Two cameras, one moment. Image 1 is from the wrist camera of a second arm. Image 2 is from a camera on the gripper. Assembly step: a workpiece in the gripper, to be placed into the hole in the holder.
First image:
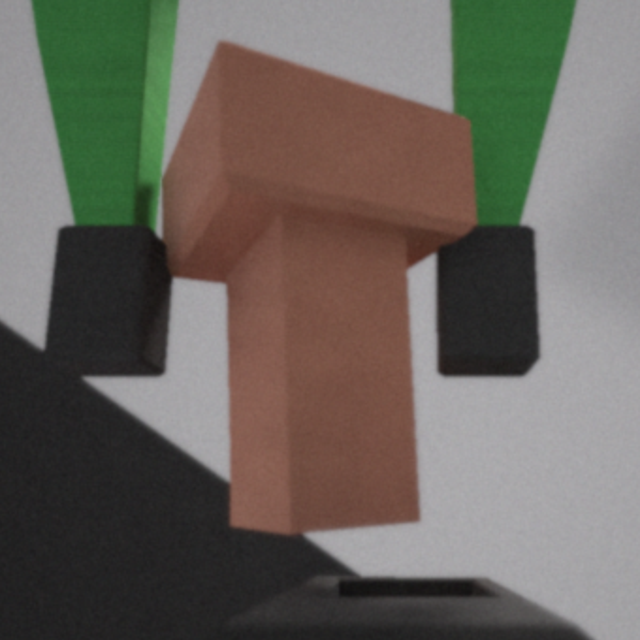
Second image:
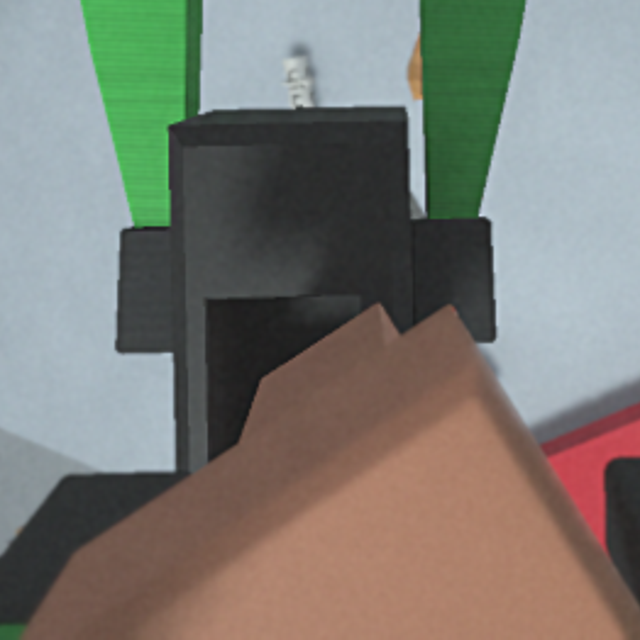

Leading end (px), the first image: (319, 524)
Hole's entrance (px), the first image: (406, 586)
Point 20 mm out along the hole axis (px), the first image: (406, 393)
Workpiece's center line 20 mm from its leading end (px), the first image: (312, 333)
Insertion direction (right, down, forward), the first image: [0.00, 0.98, -0.19]
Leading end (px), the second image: (371, 422)
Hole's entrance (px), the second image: (286, 399)
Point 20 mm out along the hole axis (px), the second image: (251, 513)
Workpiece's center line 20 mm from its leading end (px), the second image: (378, 531)
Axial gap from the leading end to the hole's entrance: 6 mm
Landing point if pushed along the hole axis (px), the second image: (373, 394)
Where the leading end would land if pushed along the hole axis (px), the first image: (317, 586)

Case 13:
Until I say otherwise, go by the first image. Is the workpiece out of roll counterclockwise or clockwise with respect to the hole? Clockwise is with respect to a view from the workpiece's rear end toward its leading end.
Counterclockwise

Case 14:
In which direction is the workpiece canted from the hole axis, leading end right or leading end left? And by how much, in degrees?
3° right

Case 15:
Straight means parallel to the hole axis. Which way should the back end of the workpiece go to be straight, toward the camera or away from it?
Away from the camera, by 5°.

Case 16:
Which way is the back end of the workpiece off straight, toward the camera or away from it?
Toward the camera, by 5°.

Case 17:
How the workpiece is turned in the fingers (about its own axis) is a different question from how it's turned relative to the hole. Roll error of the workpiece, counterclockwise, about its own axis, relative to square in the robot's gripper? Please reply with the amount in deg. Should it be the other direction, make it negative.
31

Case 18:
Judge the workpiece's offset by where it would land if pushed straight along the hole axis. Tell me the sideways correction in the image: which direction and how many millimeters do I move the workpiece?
Right, 9 mm

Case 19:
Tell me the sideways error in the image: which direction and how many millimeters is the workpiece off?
Left, 9 mm
